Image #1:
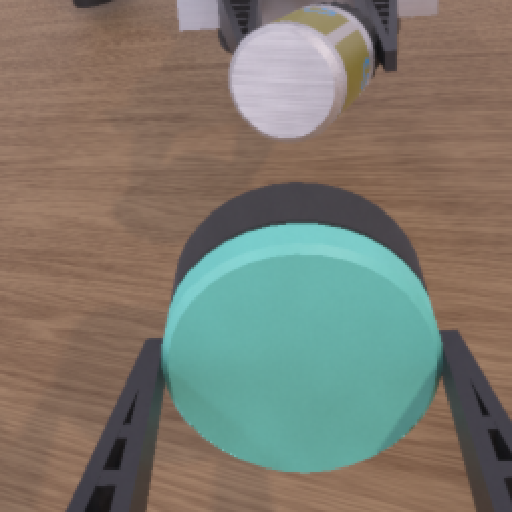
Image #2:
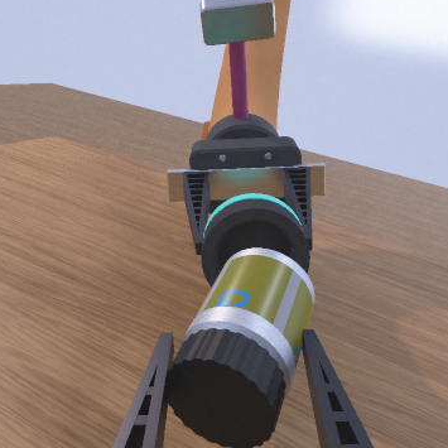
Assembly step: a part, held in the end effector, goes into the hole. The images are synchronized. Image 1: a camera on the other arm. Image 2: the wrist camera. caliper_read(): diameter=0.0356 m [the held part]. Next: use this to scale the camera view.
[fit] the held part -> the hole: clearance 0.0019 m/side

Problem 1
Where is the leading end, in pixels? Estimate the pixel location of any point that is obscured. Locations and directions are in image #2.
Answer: [268, 285]

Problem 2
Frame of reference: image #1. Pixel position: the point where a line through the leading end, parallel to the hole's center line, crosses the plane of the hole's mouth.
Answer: [285, 205]

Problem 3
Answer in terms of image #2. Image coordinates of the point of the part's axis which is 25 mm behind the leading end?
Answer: [248, 332]

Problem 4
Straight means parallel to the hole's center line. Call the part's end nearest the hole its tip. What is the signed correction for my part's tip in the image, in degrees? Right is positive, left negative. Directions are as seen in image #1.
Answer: 20.0°

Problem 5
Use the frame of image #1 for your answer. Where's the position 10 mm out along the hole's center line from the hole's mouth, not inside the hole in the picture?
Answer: [296, 265]

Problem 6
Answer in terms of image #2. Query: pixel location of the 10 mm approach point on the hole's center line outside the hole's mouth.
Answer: [256, 268]

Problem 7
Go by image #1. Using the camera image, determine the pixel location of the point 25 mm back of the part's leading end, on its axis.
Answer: [308, 67]

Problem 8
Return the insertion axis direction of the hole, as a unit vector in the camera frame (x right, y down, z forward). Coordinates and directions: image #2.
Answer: [0.02, -0.24, 0.97]

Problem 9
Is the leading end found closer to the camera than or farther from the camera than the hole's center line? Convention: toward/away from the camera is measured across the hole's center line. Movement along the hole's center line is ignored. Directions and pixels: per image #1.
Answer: Closer

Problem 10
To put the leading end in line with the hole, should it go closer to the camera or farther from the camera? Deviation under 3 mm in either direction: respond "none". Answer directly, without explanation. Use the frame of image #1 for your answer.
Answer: Farther

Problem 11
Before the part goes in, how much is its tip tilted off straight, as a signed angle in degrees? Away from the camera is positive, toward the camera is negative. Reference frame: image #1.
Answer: -9.1°

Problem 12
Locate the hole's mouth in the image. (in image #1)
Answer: [298, 292]

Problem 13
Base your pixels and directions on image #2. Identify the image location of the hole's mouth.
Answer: [255, 259]

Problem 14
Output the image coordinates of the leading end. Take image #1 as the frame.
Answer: [281, 85]

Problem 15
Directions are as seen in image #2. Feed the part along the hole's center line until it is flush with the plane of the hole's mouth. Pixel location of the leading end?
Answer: [257, 218]

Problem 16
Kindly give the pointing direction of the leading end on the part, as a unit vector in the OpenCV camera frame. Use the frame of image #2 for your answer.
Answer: [0.35, -0.39, 0.85]

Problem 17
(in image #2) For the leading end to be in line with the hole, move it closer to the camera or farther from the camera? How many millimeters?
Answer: 22 mm farther

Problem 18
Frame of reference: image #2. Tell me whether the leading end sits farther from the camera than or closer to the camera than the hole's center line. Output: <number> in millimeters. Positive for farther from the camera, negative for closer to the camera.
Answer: -22
